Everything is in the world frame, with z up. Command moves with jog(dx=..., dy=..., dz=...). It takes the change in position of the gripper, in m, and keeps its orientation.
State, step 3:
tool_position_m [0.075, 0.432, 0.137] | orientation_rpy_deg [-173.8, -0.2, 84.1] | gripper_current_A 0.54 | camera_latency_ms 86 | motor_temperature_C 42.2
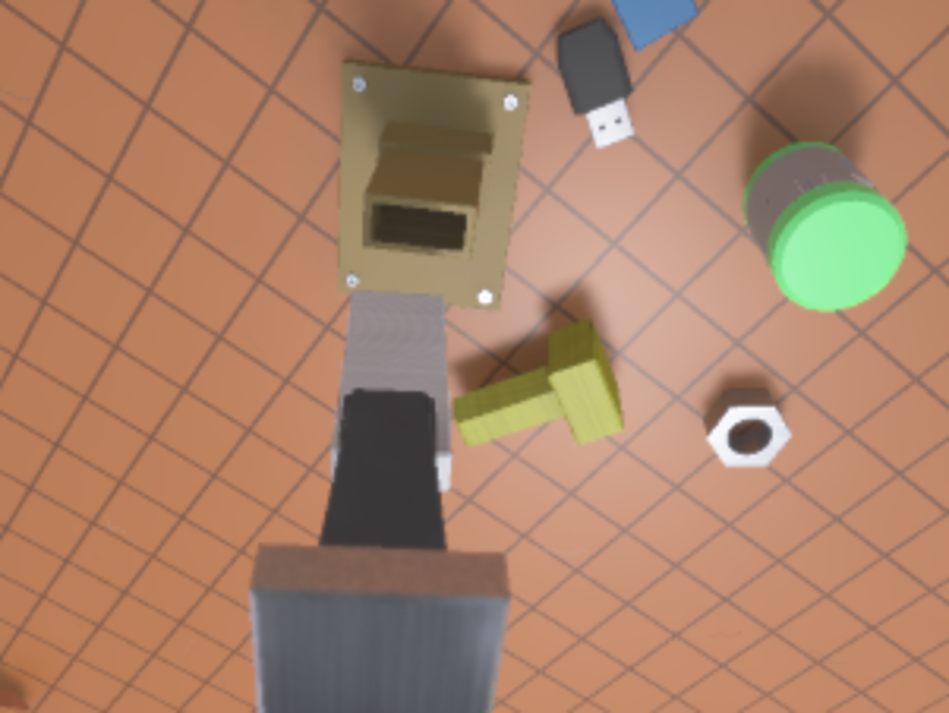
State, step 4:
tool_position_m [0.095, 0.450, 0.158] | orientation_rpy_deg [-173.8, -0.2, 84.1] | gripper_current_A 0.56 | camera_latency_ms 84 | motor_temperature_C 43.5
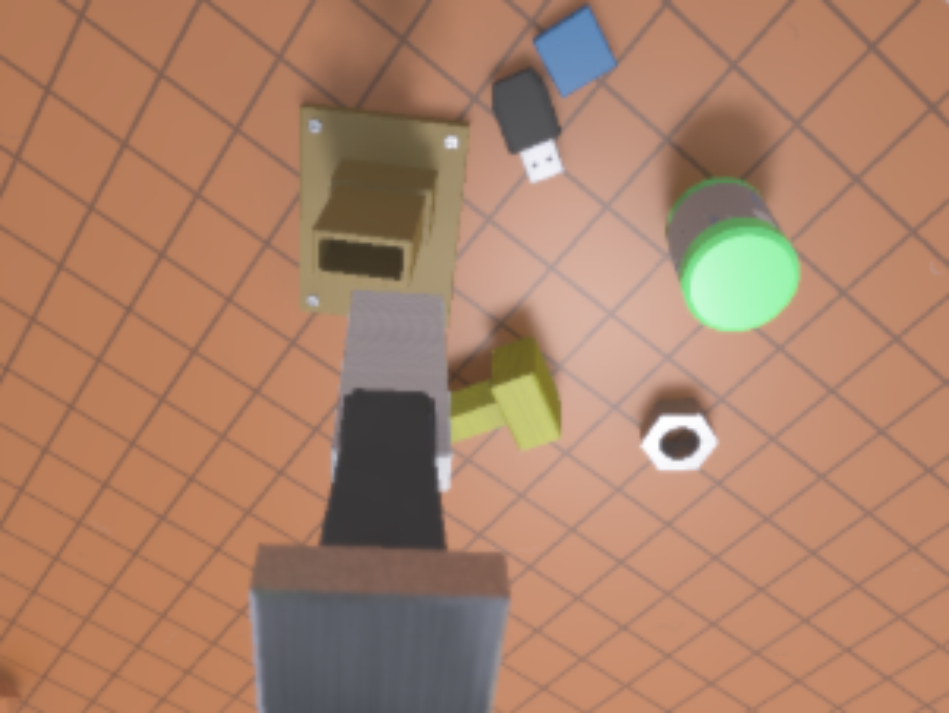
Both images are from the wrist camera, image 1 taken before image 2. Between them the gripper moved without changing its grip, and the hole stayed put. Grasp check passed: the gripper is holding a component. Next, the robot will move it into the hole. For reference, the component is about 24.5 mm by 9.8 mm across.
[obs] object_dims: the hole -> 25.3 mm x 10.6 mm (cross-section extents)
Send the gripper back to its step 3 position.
jog(dx=-0.020, dy=-0.018, dz=-0.021)
